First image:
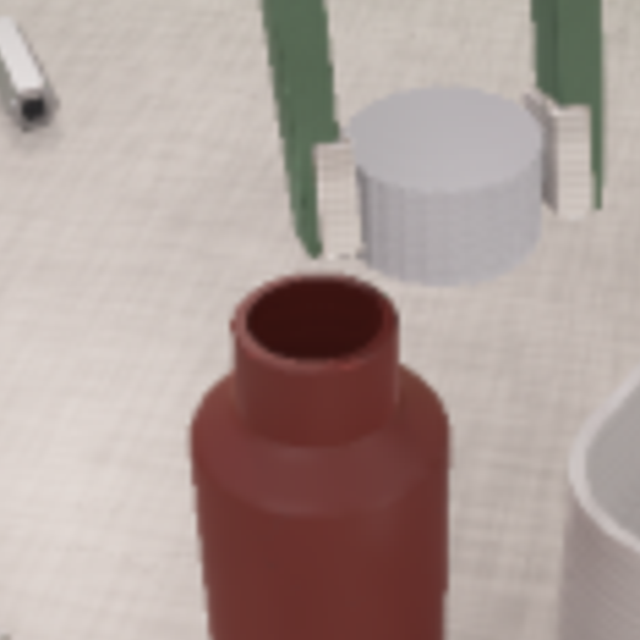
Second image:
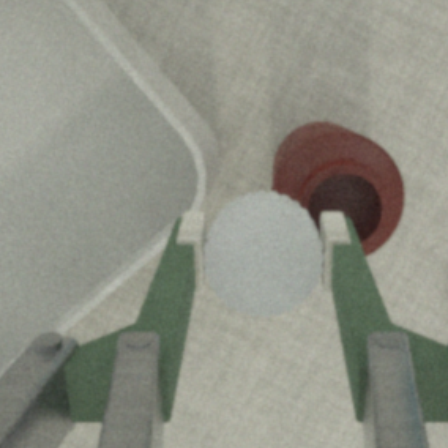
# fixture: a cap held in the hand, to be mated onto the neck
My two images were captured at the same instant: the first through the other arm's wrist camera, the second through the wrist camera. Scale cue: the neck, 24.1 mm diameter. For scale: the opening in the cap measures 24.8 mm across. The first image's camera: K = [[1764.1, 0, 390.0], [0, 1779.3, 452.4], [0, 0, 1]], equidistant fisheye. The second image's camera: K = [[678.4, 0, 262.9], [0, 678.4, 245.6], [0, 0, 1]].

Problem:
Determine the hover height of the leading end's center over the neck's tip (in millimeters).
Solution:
6.1

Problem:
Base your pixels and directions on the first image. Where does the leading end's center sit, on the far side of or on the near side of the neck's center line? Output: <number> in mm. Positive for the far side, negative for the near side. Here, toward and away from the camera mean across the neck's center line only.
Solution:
13.3

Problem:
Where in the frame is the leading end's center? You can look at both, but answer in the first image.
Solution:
[443, 229]

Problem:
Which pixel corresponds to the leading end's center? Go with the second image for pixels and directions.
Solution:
[263, 245]

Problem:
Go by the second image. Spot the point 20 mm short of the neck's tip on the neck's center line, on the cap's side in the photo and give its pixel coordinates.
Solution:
[353, 224]

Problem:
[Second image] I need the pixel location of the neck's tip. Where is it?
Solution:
[344, 210]

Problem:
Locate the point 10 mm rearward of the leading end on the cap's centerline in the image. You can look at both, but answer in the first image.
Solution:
[443, 171]

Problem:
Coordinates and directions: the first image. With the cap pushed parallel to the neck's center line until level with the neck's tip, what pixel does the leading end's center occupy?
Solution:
[443, 263]

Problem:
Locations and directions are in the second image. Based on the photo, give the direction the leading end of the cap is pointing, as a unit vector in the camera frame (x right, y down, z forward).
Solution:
[0.00, -0.20, 0.98]

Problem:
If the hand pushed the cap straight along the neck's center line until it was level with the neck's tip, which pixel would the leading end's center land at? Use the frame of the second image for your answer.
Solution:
[263, 240]

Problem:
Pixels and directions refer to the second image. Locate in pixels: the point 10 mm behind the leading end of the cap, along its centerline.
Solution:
[263, 253]

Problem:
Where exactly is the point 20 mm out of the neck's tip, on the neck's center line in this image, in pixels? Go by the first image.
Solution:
[310, 199]

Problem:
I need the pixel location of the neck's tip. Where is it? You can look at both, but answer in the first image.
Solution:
[314, 318]

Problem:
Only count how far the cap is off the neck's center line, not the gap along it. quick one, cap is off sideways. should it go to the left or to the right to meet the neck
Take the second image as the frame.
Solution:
to the right
